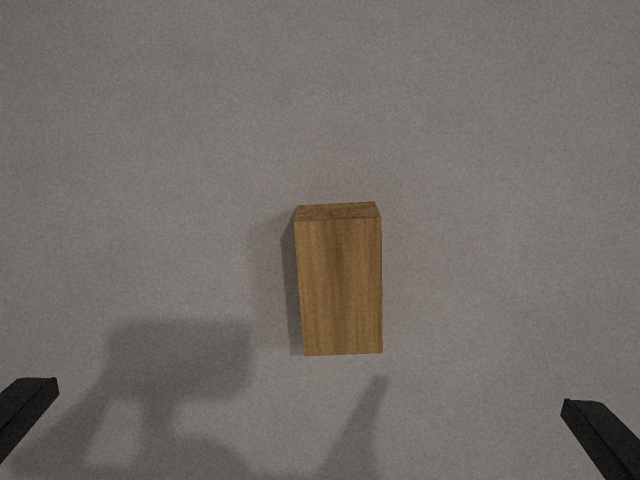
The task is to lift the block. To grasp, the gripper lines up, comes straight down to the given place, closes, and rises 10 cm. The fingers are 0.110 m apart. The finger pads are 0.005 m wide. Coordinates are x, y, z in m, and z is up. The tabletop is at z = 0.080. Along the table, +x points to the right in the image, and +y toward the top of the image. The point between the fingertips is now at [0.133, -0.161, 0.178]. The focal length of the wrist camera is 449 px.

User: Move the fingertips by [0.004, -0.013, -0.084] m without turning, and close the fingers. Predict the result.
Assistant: It's held firmly, and lifts cleanly.
